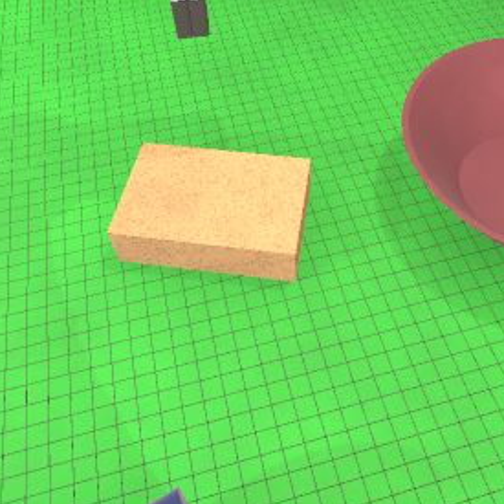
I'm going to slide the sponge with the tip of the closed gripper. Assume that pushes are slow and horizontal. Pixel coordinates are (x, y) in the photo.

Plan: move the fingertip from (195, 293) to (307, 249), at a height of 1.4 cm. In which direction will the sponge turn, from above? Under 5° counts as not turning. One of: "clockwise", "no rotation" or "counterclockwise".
counterclockwise
